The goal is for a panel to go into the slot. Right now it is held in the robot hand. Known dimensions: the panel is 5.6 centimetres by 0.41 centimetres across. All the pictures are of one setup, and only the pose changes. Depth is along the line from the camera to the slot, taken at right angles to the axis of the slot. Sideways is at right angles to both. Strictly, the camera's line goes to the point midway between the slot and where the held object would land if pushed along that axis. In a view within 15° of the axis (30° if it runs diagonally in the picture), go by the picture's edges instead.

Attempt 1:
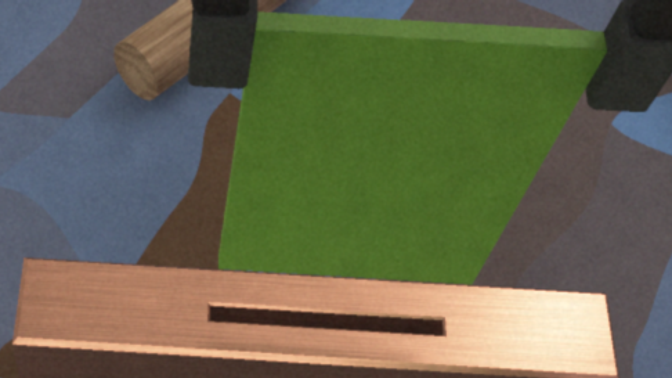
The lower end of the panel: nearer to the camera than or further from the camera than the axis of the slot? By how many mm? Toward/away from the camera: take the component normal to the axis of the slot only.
0.0 mm
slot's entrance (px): (326, 319)
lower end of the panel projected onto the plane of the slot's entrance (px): (326, 319)
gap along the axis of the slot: 22.1 mm

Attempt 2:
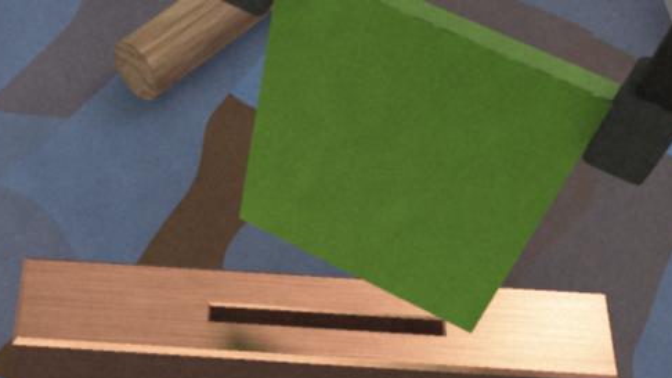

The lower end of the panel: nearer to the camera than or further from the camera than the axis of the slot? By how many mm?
nearer, 1.4 mm
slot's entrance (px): (326, 319)
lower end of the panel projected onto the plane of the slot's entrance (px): (333, 327)
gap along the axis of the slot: 26.0 mm

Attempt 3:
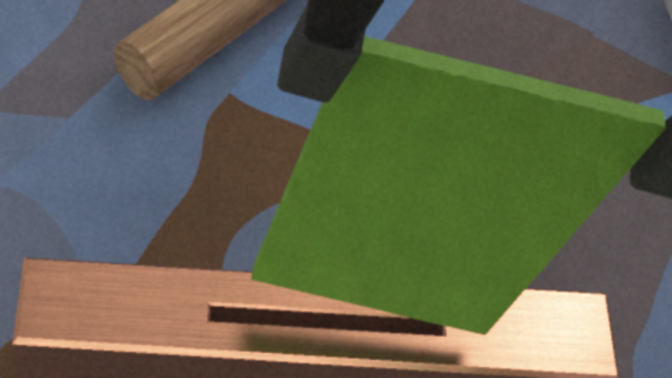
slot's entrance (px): (326, 319)
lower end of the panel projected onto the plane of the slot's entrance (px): (359, 324)
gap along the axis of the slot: 10.9 mm

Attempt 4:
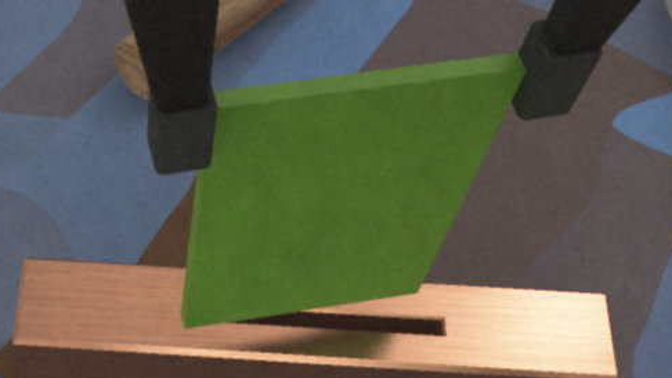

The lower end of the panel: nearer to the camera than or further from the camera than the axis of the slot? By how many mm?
nearer, 4.3 mm
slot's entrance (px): (326, 319)
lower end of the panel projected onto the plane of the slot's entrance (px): (293, 325)
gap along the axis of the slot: 9.8 mm

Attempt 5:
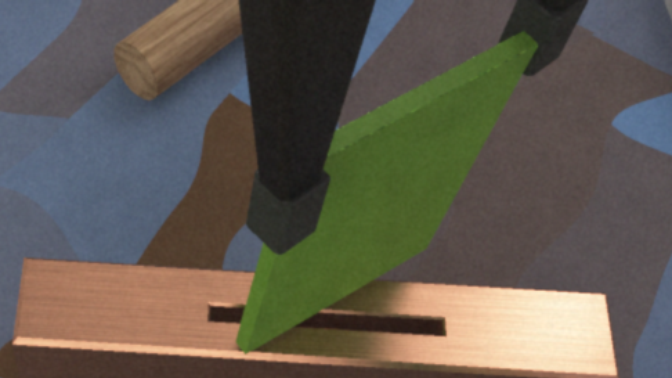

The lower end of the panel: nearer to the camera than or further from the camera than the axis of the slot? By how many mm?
further, 6.8 mm
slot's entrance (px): (326, 319)
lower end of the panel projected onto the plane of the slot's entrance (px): (332, 296)
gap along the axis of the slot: 0.7 mm

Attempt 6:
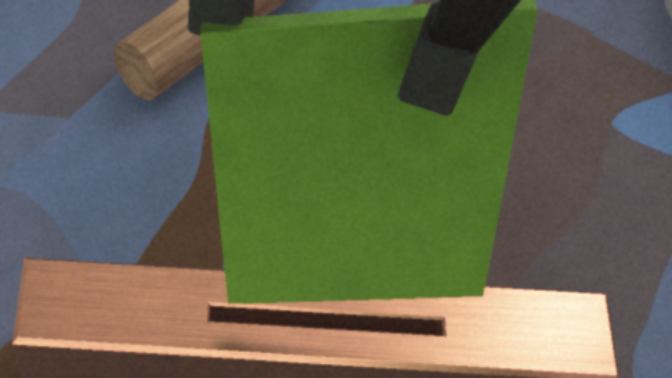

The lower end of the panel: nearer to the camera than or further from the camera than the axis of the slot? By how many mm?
nearer, 1.9 mm
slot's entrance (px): (326, 319)
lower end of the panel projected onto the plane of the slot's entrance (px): (338, 330)
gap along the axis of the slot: 16.7 mm

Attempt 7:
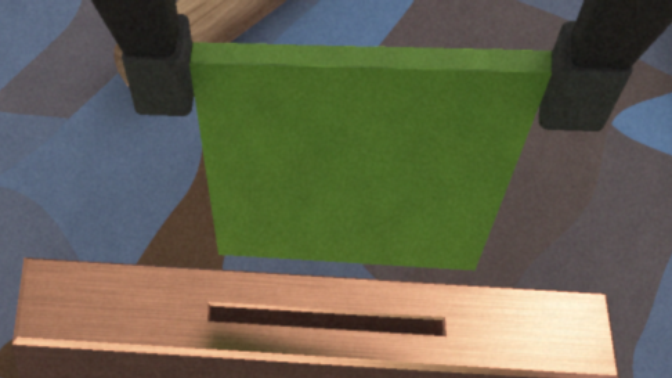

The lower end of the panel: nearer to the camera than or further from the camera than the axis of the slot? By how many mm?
further, 3.4 mm
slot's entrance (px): (326, 319)
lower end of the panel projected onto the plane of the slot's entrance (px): (326, 306)
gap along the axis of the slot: 22.7 mm

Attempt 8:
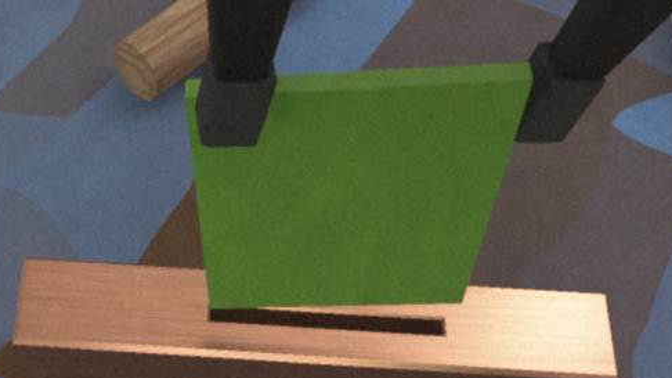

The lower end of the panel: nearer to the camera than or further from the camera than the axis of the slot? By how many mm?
nearer, 3.7 mm
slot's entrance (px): (326, 319)
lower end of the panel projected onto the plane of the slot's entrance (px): (321, 331)
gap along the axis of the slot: 15.1 mm
